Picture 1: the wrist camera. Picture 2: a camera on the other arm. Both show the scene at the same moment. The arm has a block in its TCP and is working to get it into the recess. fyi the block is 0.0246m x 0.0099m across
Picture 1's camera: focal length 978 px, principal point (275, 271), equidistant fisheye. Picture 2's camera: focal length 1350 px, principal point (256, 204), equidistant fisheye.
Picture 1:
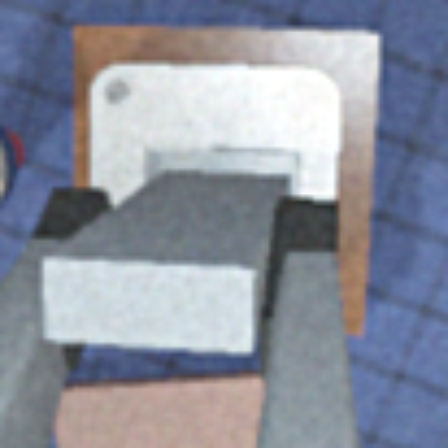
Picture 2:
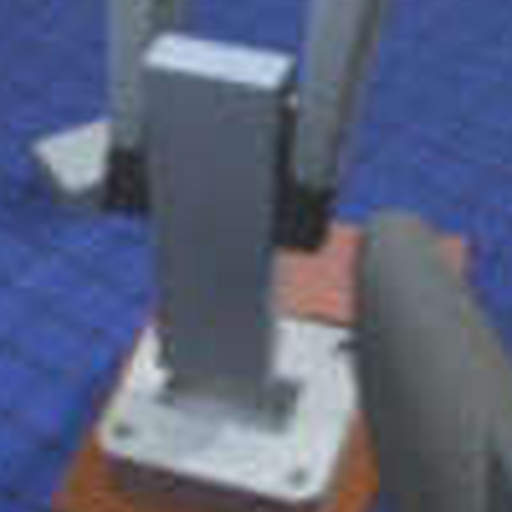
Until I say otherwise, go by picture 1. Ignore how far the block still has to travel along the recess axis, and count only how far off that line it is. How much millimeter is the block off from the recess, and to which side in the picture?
2.1 mm to the right

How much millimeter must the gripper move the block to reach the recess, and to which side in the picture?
2.1 mm to the left
